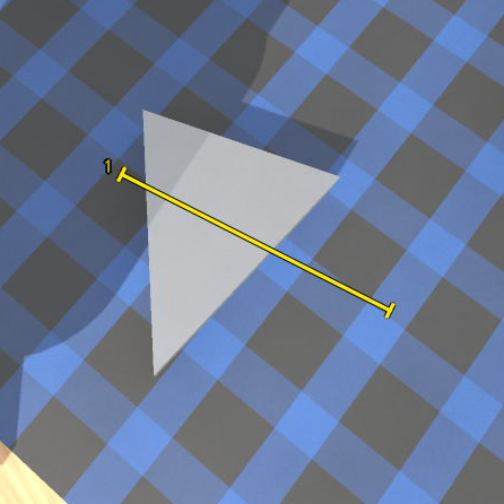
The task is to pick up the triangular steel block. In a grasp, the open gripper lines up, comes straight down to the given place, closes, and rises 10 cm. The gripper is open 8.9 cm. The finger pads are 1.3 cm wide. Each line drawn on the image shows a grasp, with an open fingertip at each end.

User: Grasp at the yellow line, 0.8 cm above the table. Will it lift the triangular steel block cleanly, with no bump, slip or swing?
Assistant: Yes
